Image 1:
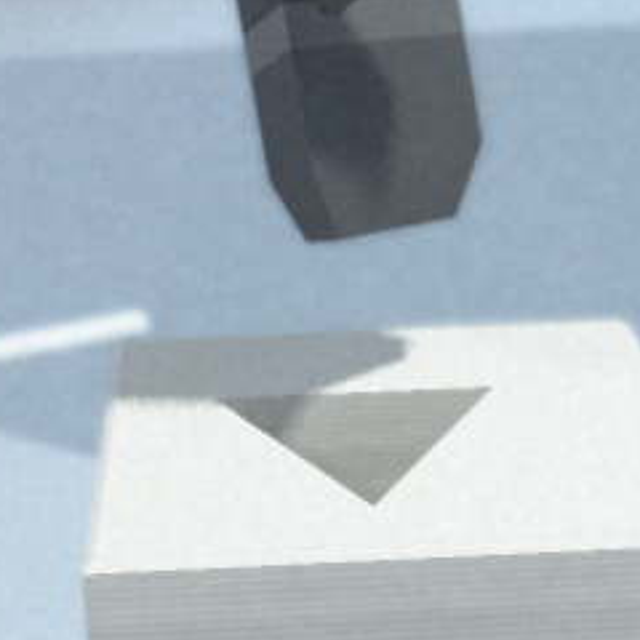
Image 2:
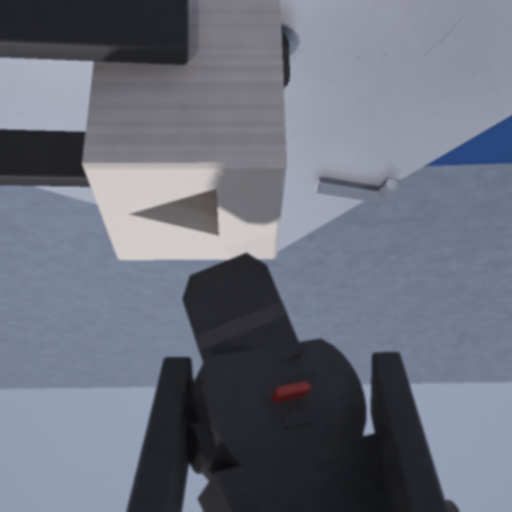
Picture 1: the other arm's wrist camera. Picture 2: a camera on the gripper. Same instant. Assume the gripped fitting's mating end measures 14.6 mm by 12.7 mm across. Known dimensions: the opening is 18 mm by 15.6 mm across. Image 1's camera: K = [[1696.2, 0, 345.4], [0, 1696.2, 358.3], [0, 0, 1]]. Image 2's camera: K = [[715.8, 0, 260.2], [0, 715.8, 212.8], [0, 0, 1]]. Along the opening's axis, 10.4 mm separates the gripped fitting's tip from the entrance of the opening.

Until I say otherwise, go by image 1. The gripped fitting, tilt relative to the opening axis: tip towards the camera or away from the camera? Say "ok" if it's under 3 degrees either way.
towards
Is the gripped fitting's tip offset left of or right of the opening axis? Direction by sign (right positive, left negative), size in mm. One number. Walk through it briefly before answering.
Tip at [367, 234], opening at [360, 427]
Gap along the axis ≈ 10.4 mm
Pushed straight in, it lands at [369, 387]
Its miss has a component of 10.1 px right
Scale that way ≈ 15.92 px/mm
Offset = 10.1 / 15.92 = 0.6 mm
=> 0.6
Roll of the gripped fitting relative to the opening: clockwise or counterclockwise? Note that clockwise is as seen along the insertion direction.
clockwise
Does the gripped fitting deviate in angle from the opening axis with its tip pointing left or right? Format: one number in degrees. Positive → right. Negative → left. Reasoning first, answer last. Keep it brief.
Tip at [367, 234]
10 mm back along its center line: [338, 73]
If it were straight, that would be at [365, 75]
The difference has a component of 27.0 px left
At about 16.5 px/mm, that's 27.0 / 16.5 = 1.6 mm
Its tail end leans asin(1.6 / 10) = 9° that way, so its tip points right
=> 9
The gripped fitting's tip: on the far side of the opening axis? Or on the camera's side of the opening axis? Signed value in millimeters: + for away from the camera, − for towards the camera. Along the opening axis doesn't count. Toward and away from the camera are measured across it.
6.0
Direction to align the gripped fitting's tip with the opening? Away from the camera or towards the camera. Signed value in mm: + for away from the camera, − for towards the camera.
-6.0
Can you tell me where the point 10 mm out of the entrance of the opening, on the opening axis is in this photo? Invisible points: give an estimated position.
[357, 273]
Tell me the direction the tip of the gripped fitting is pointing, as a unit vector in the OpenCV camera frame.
[0.18, 0.98, 0.09]
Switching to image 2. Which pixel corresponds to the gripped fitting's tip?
[222, 271]
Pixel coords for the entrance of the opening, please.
[187, 213]
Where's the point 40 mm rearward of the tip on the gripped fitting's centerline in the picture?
[310, 508]
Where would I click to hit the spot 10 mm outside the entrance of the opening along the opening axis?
[186, 267]
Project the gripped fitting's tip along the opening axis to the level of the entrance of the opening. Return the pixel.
[222, 216]
